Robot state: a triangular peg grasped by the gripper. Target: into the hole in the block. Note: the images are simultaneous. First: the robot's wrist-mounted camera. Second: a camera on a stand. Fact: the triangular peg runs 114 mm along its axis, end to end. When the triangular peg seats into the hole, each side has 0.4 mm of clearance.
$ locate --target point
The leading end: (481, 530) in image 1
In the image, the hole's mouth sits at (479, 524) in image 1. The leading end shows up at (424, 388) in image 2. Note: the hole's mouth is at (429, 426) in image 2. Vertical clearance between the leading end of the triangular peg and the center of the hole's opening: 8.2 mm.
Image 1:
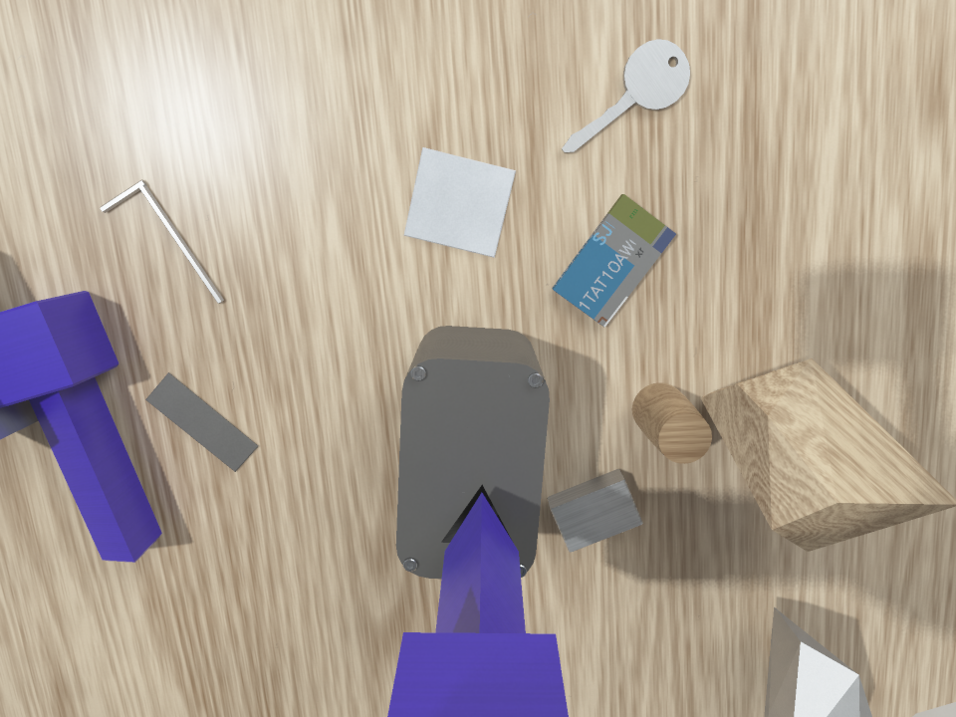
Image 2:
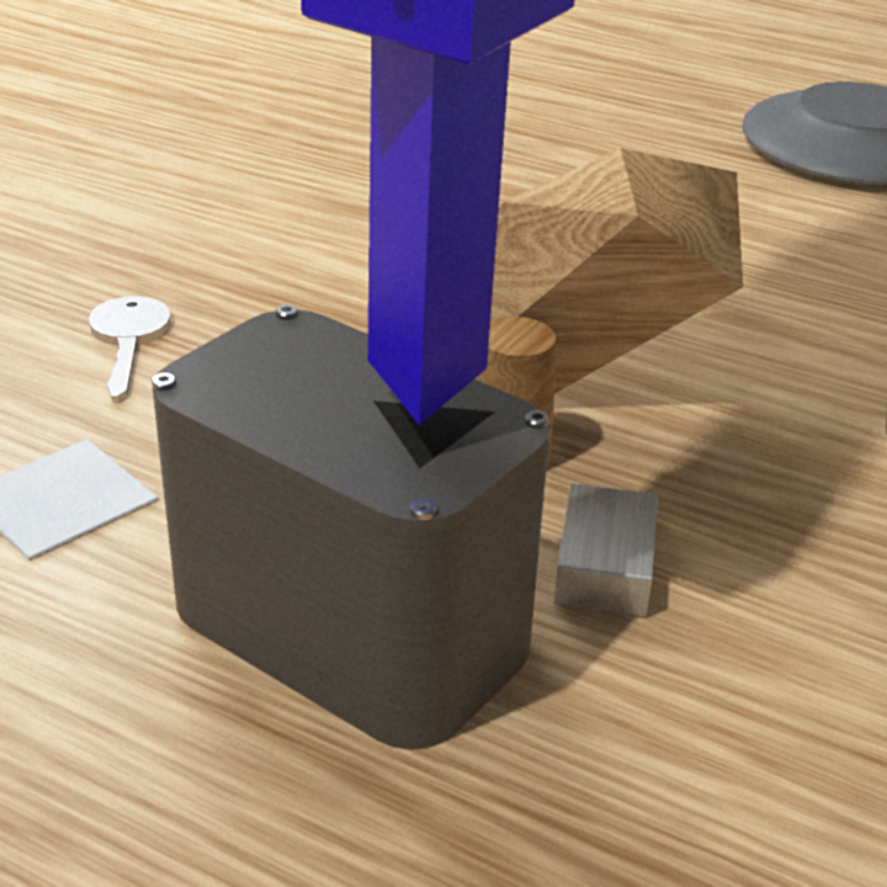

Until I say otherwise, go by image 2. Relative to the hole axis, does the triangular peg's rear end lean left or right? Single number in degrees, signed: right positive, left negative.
1
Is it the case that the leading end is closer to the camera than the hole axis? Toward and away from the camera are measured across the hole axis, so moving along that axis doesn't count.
No
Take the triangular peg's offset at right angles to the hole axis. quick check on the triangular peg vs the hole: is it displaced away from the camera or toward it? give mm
away from the camera, 2 mm
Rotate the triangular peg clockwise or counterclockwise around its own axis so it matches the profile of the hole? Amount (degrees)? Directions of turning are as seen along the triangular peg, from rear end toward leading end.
3° clockwise
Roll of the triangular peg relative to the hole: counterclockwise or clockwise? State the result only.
Counterclockwise
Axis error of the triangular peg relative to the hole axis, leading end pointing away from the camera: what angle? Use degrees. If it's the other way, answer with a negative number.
1
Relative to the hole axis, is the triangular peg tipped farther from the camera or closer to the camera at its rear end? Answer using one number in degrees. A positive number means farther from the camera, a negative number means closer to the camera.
-1
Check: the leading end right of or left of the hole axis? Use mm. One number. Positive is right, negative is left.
-1
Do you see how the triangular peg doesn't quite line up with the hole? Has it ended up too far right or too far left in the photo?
It's ended up too far left.
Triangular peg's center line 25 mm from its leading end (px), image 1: (481, 569)
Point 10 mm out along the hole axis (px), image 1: (479, 537)
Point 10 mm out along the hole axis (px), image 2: (430, 386)
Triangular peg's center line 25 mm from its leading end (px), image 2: (428, 284)
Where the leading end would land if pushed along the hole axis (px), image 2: (423, 421)
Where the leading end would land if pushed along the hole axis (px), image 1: (481, 519)
